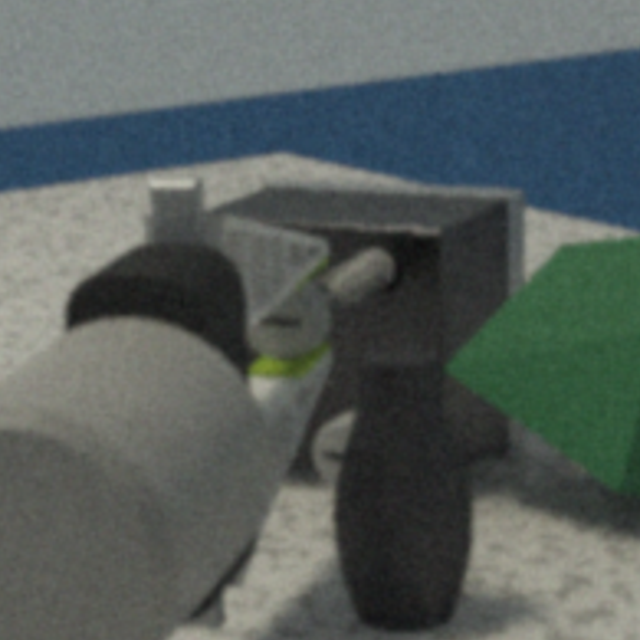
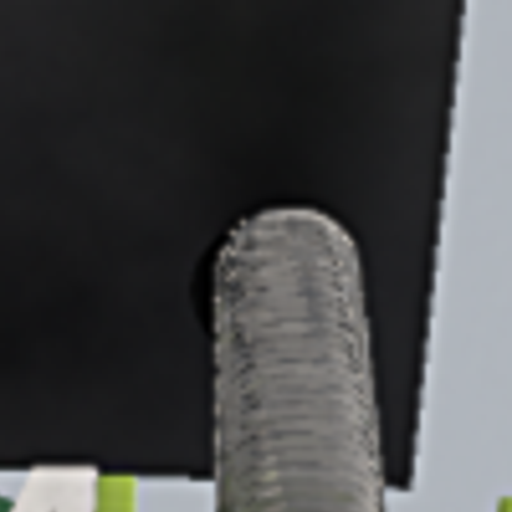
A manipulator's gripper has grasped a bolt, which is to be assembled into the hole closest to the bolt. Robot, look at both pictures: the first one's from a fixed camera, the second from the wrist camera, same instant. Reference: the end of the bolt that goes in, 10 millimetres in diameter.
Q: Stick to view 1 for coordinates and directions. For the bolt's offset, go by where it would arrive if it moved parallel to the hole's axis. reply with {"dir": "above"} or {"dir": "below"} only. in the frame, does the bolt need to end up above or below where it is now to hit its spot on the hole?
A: {"dir": "below"}

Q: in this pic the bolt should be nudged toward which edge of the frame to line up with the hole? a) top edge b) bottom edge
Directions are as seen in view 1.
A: b

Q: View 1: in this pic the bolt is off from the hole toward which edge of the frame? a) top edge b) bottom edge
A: a

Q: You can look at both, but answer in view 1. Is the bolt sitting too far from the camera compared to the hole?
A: Yes

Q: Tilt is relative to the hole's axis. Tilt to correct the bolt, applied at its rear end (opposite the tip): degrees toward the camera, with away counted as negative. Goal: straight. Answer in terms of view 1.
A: -2.9°

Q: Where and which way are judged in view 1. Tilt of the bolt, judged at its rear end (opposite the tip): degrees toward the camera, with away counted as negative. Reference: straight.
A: 2.9°

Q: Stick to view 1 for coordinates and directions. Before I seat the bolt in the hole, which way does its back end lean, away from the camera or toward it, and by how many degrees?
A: Toward the camera, by 2.9 degrees.
